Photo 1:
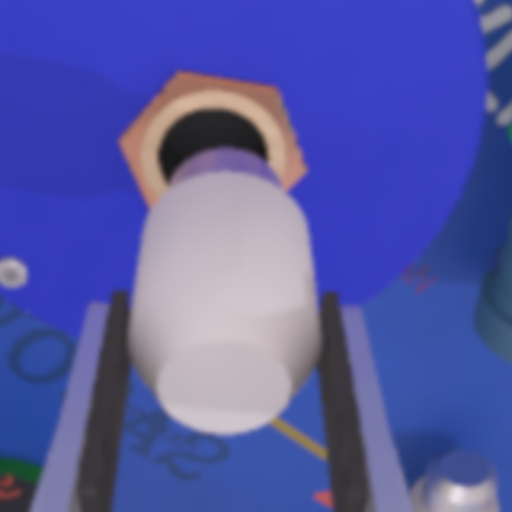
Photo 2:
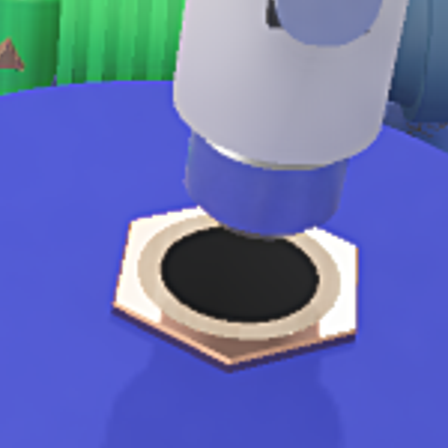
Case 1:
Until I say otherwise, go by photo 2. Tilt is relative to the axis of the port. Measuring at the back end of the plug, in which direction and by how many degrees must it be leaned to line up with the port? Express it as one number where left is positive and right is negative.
+3°

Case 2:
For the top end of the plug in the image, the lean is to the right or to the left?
right

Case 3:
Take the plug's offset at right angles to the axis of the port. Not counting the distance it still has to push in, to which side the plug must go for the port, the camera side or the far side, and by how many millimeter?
To the camera side, 2.3 mm.

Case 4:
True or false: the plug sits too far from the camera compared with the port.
True

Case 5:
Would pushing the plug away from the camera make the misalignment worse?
Yes

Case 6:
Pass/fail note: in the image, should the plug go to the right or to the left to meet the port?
To the left

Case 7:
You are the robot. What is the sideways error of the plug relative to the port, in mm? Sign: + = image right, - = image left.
+1.3 mm

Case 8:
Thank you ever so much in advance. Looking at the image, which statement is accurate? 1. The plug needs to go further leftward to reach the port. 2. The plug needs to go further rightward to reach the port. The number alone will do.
1
